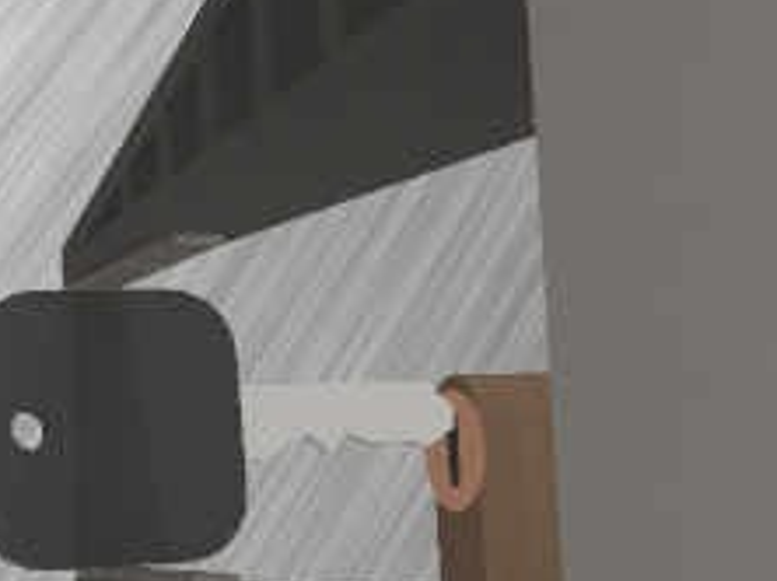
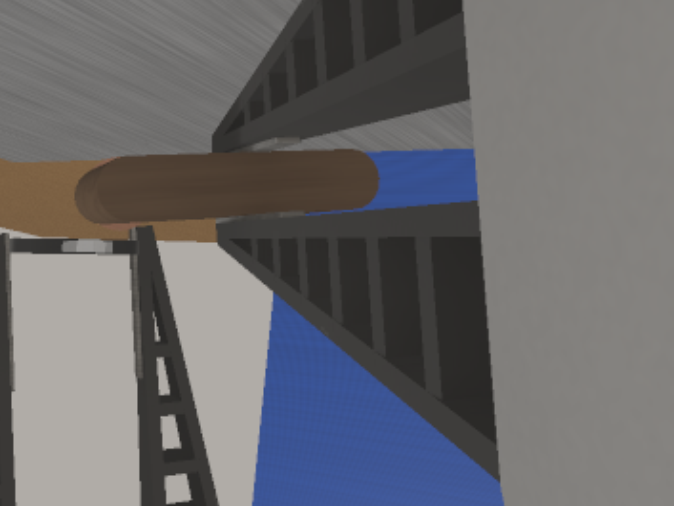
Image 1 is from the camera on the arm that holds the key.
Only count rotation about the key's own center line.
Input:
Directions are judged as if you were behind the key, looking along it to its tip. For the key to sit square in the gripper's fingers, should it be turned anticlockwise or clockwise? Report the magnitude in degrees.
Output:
Clockwise, 4°

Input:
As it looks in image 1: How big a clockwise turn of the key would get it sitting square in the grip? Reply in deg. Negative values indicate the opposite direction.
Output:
4
